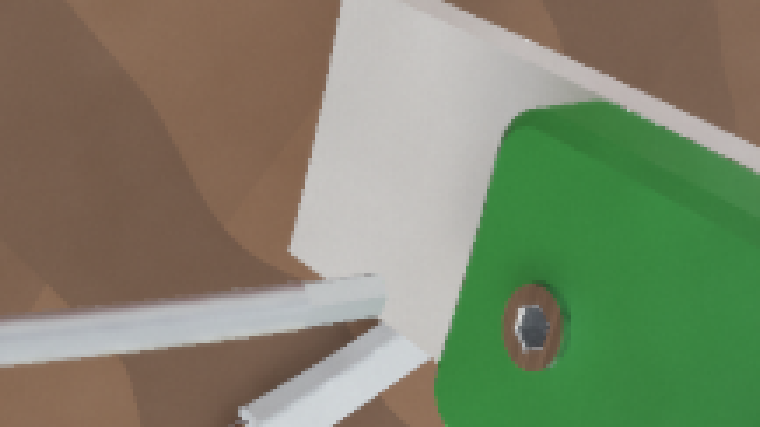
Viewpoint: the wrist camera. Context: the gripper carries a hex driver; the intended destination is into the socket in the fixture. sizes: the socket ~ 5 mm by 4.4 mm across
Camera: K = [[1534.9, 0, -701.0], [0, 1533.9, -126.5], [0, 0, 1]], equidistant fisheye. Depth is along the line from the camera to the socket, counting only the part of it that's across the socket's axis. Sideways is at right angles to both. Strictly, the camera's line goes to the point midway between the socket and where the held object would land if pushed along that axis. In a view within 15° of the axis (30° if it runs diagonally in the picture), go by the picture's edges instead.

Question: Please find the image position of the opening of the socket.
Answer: (531, 327)
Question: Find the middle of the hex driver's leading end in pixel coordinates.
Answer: (376, 293)
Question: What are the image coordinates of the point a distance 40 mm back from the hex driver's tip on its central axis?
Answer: (22, 338)
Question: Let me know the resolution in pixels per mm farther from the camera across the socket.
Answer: 6.3
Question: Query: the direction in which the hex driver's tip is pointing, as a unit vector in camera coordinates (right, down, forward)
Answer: [1.00, -0.01, -0.06]
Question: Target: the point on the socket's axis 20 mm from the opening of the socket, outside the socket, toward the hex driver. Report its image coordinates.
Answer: (413, 354)
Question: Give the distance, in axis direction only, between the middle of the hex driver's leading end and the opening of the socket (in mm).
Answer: 30.0 mm
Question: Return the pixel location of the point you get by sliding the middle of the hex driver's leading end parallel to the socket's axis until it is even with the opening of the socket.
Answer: (561, 257)
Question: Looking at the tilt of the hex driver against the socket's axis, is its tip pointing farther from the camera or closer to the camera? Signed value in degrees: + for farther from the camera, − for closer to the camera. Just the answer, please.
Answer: -6
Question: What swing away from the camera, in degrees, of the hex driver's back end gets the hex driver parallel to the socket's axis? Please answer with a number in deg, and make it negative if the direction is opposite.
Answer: -6
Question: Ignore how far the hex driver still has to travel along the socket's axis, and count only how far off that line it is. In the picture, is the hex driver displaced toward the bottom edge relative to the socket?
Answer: No
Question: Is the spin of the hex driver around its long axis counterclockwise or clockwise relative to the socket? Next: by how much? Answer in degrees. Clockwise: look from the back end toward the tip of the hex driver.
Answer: Hard to tell from this view: somewhere between 12° clockwise and 16° counterclockwise. I'd look again from closer, or from another side.
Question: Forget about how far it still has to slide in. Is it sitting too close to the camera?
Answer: Yes
